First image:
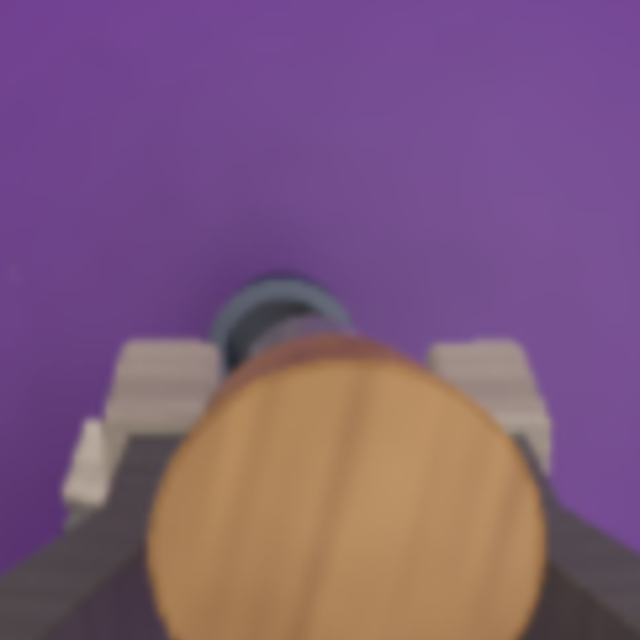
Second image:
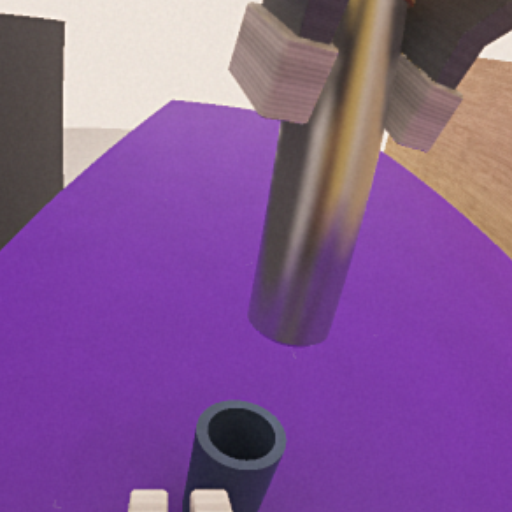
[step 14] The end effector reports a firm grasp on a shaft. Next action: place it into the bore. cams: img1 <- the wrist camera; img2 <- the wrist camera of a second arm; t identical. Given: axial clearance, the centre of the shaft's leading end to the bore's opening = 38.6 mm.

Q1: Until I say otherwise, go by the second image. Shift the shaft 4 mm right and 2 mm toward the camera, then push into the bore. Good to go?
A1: Not yet. That move goes the wrong way. Shift the shaft 4 mm left and 2 mm toward the camera. Then slide it straight in.
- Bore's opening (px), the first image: (282, 355)
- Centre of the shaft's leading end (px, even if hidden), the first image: (311, 384)
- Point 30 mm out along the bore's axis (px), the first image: (283, 375)
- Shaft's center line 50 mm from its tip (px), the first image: (321, 428)
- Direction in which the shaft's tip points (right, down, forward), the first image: [-0.02, 0.16, 0.99]
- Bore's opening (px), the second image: (241, 432)
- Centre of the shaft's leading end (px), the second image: (287, 326)
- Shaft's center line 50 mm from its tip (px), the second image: (333, 121)
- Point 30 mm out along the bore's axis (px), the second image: (264, 354)
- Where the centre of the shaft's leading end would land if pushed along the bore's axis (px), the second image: (255, 431)
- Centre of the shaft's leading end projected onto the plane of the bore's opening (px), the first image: (306, 357)
